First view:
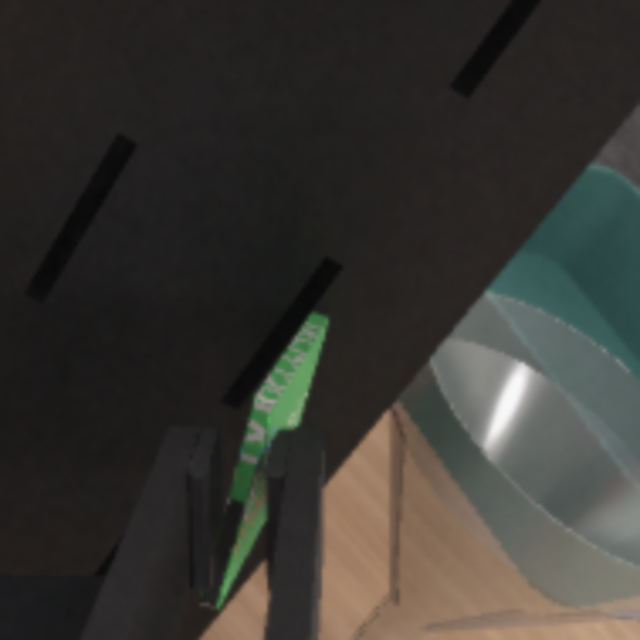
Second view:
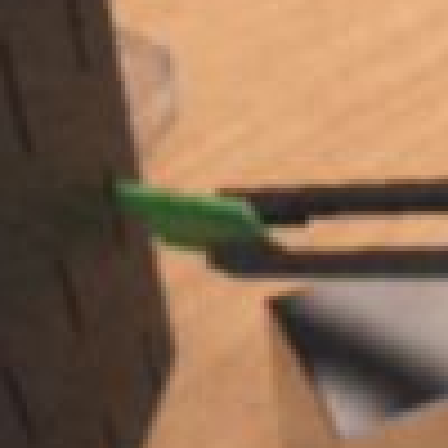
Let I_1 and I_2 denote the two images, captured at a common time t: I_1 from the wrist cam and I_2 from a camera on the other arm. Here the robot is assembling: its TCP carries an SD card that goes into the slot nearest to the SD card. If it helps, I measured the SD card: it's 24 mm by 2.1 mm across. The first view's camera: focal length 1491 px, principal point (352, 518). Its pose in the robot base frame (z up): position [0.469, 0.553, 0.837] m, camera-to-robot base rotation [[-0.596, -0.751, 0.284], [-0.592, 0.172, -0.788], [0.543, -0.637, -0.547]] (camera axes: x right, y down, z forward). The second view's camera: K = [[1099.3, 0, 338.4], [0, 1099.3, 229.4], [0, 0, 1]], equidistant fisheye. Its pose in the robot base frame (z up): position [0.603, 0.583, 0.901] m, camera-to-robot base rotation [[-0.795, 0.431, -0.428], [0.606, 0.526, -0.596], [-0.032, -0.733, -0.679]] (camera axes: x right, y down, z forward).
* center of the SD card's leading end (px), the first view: (295, 405)
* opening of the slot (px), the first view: (280, 336)
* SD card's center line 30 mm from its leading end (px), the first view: (240, 499)
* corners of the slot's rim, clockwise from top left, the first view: (325, 255), (344, 266), (237, 410), (220, 401)
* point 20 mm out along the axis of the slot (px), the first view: (264, 434)
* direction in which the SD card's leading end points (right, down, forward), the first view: [0.15, -0.39, 0.91]
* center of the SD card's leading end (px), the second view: (140, 214)
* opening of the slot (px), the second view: (115, 212)
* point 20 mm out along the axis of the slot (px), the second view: (204, 222)
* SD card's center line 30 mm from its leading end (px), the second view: (257, 234)
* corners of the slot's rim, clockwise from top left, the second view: (107, 164), (126, 249), (122, 257), (103, 171)
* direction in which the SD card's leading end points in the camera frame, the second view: [-0.89, -0.14, 0.44]
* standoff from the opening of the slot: 3.0 mm
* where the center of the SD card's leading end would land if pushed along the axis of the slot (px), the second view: (128, 213)
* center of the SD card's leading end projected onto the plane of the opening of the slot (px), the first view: (297, 391)
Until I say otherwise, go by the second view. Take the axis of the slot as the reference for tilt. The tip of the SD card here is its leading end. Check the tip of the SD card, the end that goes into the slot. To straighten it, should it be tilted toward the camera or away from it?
Toward the camera
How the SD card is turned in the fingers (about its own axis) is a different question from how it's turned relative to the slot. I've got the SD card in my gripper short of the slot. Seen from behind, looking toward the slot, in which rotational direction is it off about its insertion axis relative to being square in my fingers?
Clockwise
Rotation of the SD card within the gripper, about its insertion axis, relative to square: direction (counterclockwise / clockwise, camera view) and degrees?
clockwise, 16°
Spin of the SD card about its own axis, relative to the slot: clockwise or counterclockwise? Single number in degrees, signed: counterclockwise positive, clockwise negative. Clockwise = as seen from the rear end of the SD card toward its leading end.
19
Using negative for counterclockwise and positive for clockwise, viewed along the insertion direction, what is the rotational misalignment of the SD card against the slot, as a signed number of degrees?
-19°
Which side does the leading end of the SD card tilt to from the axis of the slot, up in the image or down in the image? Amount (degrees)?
up, 3°
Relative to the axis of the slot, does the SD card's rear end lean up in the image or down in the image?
down
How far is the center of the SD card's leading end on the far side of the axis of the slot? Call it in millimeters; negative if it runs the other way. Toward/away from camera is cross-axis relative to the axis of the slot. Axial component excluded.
8.0
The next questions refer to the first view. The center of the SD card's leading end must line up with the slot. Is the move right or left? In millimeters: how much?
left, 3.0 mm
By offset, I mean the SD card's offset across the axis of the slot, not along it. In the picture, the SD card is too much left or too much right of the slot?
Too much right
